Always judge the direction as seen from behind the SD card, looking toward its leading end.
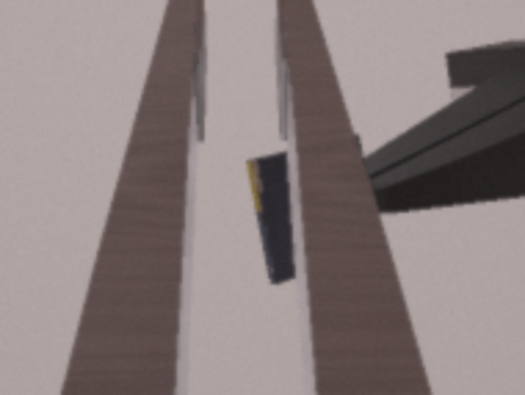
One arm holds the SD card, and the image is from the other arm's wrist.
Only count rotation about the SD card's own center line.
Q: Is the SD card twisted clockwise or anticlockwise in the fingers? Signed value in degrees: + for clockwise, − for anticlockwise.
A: +7
